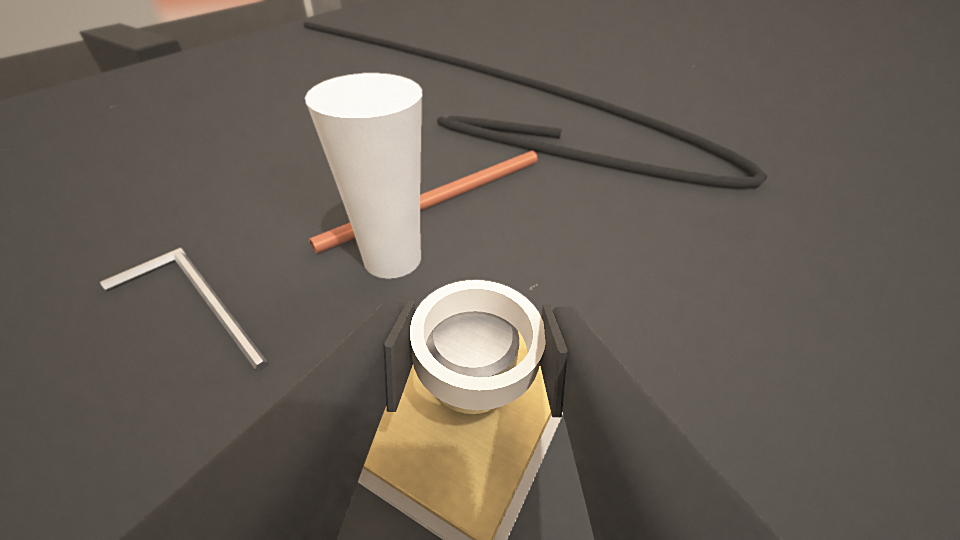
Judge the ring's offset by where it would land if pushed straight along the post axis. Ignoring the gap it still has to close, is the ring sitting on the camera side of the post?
Yes

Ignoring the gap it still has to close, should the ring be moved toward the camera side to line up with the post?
No

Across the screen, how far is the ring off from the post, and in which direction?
1.0 mm to the right

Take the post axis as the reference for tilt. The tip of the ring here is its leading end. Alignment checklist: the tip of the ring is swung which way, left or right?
left

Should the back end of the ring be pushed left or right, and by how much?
Left, 2°
